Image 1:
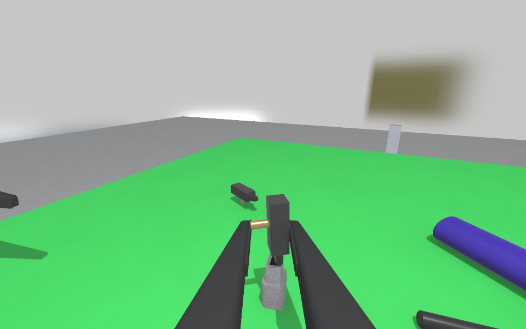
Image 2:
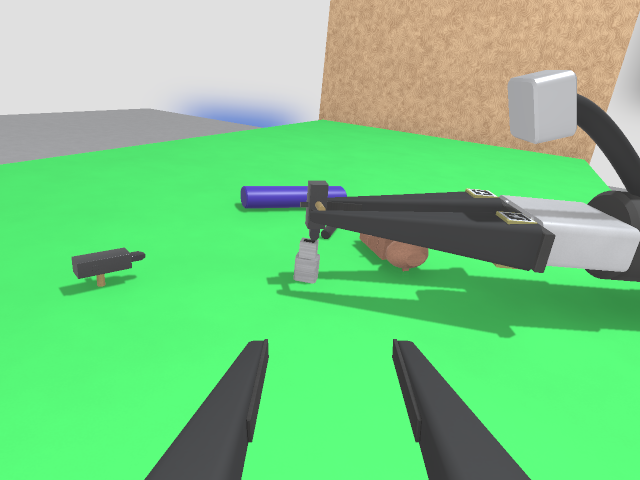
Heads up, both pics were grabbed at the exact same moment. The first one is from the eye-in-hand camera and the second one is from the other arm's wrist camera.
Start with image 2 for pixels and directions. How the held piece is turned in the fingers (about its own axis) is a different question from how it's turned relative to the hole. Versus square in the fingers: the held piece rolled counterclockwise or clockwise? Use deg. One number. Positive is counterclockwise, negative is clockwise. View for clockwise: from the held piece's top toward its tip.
11

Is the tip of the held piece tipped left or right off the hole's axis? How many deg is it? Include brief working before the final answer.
Tip at (313, 239)
30 mm back along its center line: (317, 195)
If it were straight, that would be at (318, 195)
The difference has a component of 1.0 px left
At about 1.61 px/mm, that's 1.0 / 1.61 = 0.6 mm
Its top leans asin(0.6 / 30) = 1° that way, so its tip points right
Answer: right, 1 degree

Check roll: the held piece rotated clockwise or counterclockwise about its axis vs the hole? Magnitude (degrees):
counterclockwise, 24 degrees

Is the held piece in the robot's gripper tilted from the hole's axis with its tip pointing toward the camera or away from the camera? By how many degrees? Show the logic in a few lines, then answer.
If it were straight, the held piece would be seen about 69° from end-on
It's seen about 67° from end-on
Its top leans 69 - 67 = 2° toward the camera, so its tip points away from the camera
Answer: away, 2 degrees

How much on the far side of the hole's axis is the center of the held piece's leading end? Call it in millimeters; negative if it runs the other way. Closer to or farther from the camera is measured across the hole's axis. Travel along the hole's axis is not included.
1.9

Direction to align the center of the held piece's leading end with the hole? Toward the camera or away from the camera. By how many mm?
toward, 1.9 mm
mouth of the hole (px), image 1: (274, 260)
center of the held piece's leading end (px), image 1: (278, 264)
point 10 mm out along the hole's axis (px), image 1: (275, 245)
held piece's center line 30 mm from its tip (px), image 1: (277, 214)
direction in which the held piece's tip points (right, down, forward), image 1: [0.03, 0.96, 0.29]
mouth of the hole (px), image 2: (309, 240)
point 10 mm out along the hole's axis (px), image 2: (310, 226)
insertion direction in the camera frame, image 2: [-0.10, 0.93, 0.36]
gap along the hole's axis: 0.2 mm
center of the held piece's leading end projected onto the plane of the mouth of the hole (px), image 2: (313, 240)
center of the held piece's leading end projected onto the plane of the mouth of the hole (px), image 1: (278, 264)

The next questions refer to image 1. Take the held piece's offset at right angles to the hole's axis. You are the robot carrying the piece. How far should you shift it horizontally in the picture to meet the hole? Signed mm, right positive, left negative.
-1.9 mm

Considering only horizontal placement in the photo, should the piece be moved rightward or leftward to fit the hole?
It should be moved leftward.
